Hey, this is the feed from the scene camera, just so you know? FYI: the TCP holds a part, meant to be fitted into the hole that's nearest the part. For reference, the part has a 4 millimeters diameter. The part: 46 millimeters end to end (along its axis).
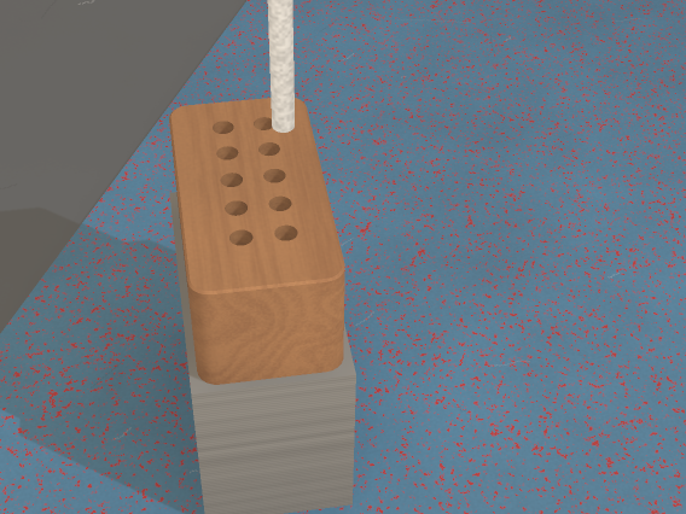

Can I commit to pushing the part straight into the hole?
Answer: Yes. It's lined up and straight, so push it straight in.
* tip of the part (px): [283, 126]
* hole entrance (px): [286, 233]
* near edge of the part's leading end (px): [283, 133]
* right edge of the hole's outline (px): [297, 232]
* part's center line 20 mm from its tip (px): [280, 28]
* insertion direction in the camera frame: [-0.01, 0.71, 0.70]
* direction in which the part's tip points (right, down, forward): [-0.01, 0.71, 0.71]
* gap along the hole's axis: 25.4 mm
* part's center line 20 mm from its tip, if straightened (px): [280, 28]
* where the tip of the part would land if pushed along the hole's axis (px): [286, 233]
